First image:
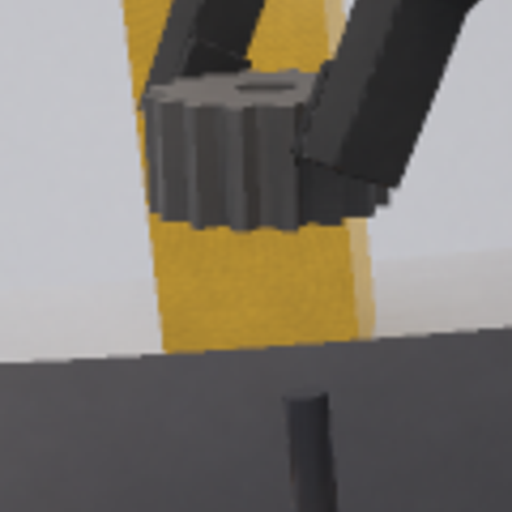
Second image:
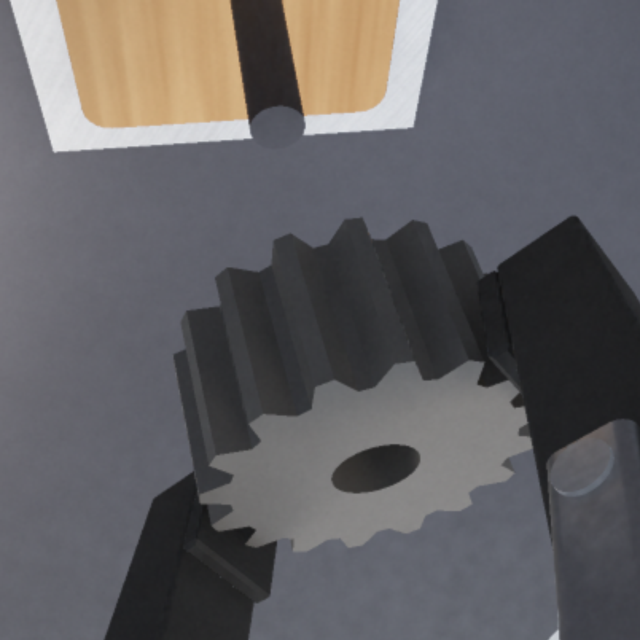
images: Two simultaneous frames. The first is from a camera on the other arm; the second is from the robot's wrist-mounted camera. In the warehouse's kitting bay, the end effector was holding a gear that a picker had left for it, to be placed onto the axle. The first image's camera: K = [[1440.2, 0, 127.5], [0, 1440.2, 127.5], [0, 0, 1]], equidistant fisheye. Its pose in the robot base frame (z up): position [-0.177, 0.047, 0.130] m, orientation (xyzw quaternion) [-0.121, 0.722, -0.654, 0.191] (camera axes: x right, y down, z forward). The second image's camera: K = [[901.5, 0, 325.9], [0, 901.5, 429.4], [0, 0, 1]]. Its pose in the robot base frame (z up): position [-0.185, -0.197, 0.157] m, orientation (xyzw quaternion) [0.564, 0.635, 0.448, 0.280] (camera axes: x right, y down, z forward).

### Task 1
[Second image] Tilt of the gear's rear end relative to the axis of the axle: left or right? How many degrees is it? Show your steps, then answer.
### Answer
Leading end at (335, 337)
10 mm back along its center line: (356, 404)
If it were straight, that would be at (348, 409)
The difference has a component of 8.2 px right
At about 8.65 px/mm, that's 8.2 / 8.65 = 0.9 mm
Its rear end leans asin(0.9 / 10) = 5° that way, so its leading end points left
Final answer: right, 5°
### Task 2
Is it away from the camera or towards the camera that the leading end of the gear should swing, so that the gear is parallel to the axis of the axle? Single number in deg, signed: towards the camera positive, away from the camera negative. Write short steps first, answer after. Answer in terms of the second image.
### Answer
If it were straight, the gear would be seen about 58° from end-on
It's seen about 54° from end-on
Its rear end leans 58 - 54 = 4° towards the camera, so its leading end points away from the camera
Final answer: 4
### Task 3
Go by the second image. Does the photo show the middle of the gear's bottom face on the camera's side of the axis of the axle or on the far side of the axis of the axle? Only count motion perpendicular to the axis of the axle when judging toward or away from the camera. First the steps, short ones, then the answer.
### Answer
The second image: leading end at (335, 337), axle at (277, 128)
The first image: leading end at (270, 202), axle at (305, 392)
Let g be the gap along the axis, d the offset away from the second image's camera, and s the offset to the right in the second image
s ≈ 2.6 mm
In the second image it looks 24.8 mm out along the axis: 0.71 g + 0.71 d - 0.01 s = 24.8
In the first image it looks -2.5 mm across the axis (right is positive): -1.0 d - 0.04 s = -2.5
Solving: g = 32.6 mm, d = 2.4 mm
Final answer: far side
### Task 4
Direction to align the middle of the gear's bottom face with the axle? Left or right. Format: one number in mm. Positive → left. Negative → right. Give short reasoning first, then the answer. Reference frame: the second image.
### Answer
Leading end at (335, 337), axle at (277, 128)
Gap along the axis ≈ 32.7 mm
Pushed straight on, it lands at (298, 137)
Its miss has a component of 18.9 px right
Scale that way ≈ 7.36 px/mm
Offset = 18.9 / 7.36 = 2.6 mm
Final answer: 2.6
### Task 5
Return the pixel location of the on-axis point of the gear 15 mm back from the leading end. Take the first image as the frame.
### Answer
(266, 110)
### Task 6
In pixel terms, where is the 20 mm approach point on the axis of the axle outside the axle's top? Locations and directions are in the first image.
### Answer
(293, 275)
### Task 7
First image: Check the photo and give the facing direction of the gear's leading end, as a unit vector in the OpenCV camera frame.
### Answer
[0.05, 0.98, 0.18]
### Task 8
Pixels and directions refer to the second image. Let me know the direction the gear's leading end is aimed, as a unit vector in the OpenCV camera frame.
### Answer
[-0.23, -0.83, 0.51]
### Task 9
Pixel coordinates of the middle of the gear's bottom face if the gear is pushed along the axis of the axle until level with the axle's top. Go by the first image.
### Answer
(290, 398)
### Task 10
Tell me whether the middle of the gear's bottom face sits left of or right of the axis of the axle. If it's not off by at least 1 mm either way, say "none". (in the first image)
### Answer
left
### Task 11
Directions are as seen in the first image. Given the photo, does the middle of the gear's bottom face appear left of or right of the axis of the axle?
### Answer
left
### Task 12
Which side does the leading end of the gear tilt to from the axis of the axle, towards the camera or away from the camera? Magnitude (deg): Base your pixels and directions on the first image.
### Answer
away, 6°
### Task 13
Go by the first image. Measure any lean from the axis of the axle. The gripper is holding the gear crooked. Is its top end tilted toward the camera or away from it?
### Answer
toward
